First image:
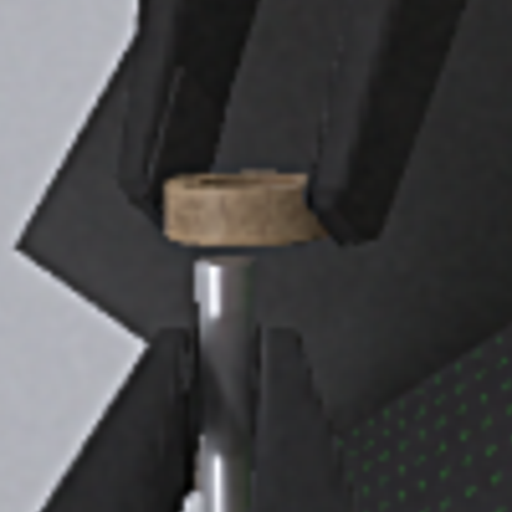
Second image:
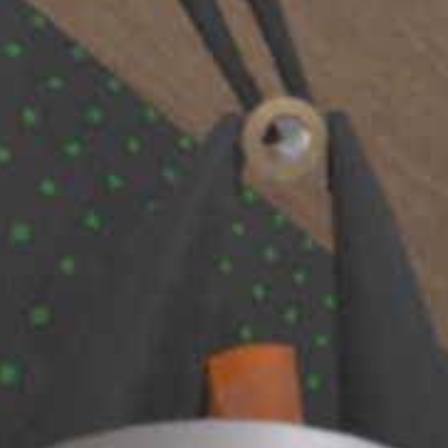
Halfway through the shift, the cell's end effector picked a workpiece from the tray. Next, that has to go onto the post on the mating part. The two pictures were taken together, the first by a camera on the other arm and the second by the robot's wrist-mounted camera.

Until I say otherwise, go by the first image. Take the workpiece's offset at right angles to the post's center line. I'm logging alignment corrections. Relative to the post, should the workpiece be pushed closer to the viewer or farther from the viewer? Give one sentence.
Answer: It should be pushed closer to the viewer.
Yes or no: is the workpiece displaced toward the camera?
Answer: No
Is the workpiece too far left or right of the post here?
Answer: right
